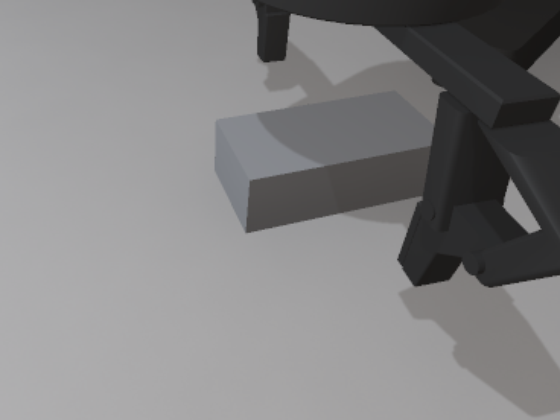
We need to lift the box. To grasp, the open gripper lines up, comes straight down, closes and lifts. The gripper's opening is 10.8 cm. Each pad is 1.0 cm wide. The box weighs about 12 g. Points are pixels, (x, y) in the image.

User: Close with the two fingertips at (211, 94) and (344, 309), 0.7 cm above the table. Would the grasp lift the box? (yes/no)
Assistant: yes
